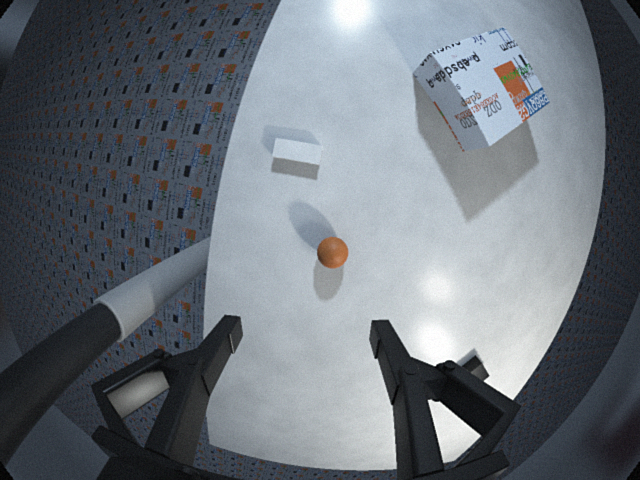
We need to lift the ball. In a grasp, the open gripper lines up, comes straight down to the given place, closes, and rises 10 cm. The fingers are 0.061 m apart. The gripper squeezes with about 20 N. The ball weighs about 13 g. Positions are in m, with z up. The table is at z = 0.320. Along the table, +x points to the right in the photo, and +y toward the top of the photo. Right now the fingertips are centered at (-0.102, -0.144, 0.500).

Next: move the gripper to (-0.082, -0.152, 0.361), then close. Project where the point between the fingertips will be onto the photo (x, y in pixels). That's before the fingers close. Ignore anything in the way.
(334, 259)

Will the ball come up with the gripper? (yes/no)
no
